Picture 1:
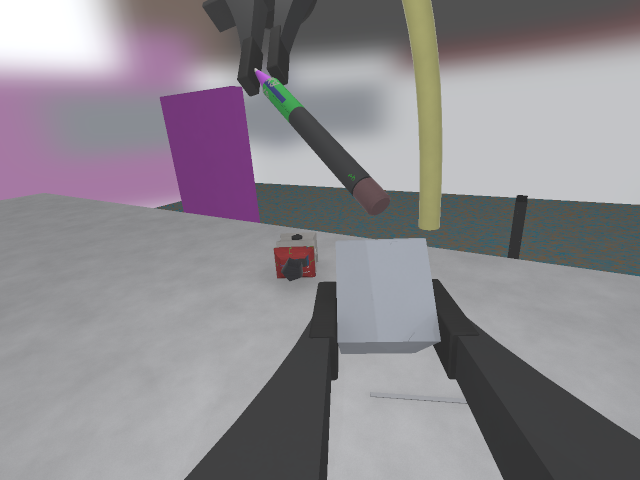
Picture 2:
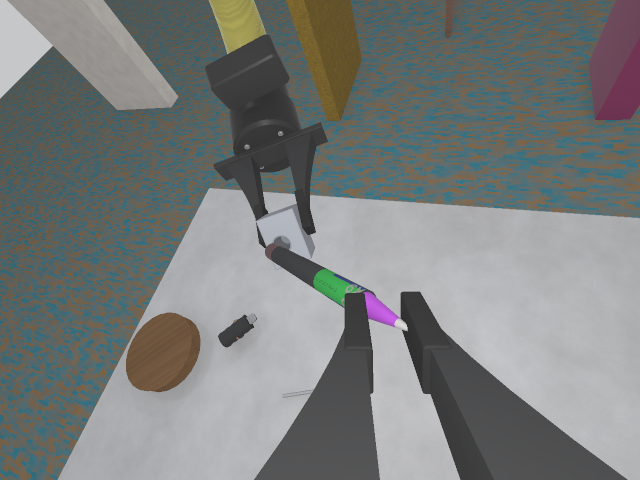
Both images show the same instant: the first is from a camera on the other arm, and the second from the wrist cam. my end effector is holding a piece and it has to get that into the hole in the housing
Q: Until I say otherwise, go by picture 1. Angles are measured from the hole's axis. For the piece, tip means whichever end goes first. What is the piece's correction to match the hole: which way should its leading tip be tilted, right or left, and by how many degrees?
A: Left, 31.8 degrees
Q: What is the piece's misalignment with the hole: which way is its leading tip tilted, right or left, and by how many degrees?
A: Right, 31.8 degrees
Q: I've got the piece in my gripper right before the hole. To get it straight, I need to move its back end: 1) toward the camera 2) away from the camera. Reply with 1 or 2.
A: 1
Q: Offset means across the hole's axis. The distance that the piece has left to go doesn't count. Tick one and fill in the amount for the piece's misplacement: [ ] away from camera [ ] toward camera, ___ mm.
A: Toward camera, 2 mm
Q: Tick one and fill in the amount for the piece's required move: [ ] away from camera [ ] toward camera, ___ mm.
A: Away from camera, 2 mm
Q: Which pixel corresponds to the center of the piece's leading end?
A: (380, 206)
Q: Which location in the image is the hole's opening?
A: (382, 262)
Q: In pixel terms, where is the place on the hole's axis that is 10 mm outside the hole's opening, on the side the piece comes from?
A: (381, 239)
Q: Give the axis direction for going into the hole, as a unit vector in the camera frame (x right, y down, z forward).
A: [0.01, 0.91, -0.41]
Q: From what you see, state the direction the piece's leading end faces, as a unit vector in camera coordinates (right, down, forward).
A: [0.51, 0.70, -0.51]
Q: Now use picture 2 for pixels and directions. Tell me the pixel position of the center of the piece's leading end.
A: (272, 251)
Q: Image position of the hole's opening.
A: (281, 245)
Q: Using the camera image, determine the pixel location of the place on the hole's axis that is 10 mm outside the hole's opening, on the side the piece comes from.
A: (278, 248)
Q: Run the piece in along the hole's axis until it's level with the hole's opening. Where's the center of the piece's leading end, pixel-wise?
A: (279, 242)
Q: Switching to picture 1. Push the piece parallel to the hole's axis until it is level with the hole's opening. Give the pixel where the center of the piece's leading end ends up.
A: (385, 260)
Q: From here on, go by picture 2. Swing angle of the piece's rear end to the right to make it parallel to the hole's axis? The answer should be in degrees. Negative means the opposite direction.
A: -32.0
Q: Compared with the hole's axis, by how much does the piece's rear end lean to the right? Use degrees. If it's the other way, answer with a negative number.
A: 32.0
